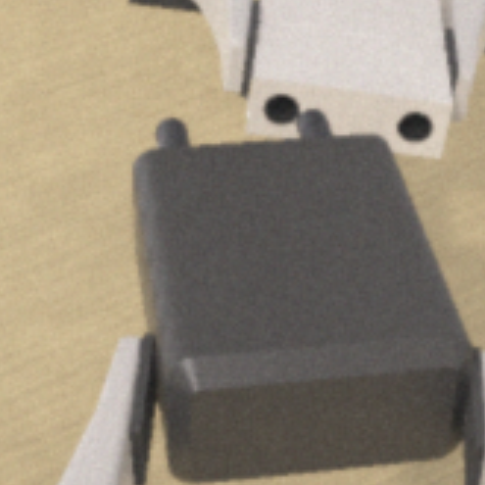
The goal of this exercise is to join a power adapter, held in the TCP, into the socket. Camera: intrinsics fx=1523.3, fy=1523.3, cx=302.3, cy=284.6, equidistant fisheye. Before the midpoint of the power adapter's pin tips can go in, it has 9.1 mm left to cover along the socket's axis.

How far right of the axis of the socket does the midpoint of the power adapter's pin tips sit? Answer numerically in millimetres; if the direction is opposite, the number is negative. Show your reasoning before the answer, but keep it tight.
Tip at (241, 124), socket at (348, 118)
Gap along the axis ≈ 9.1 mm
Pushed straight in, it lands at (244, 92)
Its miss has a component of 105.0 px left
Scale that way ≈ 7.16 px/mm
Offset = 105.0 / 7.16 = 14.7 mm
=> -14.7
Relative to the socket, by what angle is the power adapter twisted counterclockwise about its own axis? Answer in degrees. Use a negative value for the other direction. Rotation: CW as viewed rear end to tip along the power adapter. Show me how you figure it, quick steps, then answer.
Across its tip, its midline runs from (155, 131) to (326, 119)
Matched to the socket, that would run from (155, 122) to (325, 127)
So it's rolled about 6° counterclockwise
=> 6
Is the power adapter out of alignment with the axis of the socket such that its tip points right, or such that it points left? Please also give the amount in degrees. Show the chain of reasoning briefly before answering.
Tip at (241, 124)
50 mm back along its center line: (306, 363)
If it were straight, that would be at (217, 360)
The difference has a component of 89.3 px right
At about 9.29 px/mm, that's 89.3 / 9.29 = 9.6 mm
Its rear end leans asin(9.6 / 50) = 11° that way, so its tip points left
=> left, 11°
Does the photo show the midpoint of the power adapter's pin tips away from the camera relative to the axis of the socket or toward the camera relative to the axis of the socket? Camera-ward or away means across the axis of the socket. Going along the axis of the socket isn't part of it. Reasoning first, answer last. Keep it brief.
Tip at (241, 124), socket at (348, 118)
Gap along the axis ≈ 9.1 mm
Pushed straight in, it lands at (244, 92)
Its miss has a component of 21.7 px toward the camera
Scale that way ≈ 6.21 px/mm
Offset = 21.7 / 6.21 = 3.5 mm
=> toward
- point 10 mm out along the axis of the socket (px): (349, 155)
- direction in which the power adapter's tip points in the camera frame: [-0.17, -0.60, 0.78]
